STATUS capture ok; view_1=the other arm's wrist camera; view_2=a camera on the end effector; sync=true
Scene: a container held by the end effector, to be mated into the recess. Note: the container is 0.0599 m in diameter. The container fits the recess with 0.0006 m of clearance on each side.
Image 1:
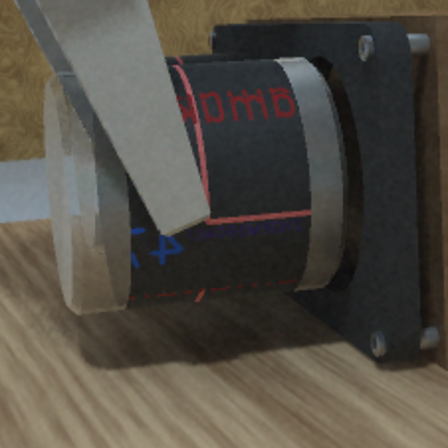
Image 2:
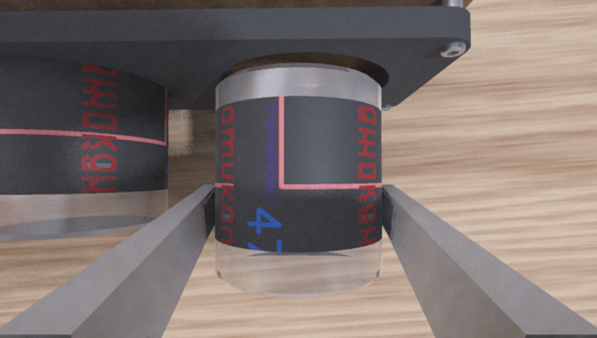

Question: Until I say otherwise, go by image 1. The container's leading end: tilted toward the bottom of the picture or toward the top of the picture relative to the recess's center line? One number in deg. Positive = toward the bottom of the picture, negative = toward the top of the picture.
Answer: 0
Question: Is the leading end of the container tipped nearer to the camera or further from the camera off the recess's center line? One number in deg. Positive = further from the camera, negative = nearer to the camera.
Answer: 0
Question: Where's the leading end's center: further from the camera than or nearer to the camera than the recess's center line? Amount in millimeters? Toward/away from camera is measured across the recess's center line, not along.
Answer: further, 2.3 mm
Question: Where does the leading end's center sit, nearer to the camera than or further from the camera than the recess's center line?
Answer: further
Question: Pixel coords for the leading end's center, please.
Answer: (314, 172)
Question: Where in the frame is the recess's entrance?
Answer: (325, 175)
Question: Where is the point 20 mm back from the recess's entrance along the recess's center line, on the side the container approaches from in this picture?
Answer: (249, 181)
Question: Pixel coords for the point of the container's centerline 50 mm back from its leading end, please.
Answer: (121, 189)
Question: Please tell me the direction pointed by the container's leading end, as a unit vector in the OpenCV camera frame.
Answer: [0.96, -0.09, 0.25]
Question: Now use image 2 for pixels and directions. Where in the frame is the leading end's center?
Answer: (298, 90)
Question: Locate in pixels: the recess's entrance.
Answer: (304, 85)
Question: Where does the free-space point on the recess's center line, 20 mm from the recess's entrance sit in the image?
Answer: (304, 138)
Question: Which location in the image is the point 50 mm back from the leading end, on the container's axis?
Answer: (298, 224)
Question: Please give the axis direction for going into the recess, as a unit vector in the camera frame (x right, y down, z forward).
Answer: [0.00, -1.00, 0.02]
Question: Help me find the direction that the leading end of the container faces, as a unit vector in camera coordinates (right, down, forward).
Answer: [0.00, -1.00, 0.02]
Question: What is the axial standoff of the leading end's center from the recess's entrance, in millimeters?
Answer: 2.1 mm
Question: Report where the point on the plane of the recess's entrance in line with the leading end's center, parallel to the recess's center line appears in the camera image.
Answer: (298, 84)
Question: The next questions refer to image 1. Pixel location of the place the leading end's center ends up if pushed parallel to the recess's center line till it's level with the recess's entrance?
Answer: (322, 172)
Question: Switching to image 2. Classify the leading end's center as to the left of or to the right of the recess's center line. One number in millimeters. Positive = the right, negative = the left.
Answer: -2.4
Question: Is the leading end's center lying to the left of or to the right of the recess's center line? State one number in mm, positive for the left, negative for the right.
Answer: 2.4
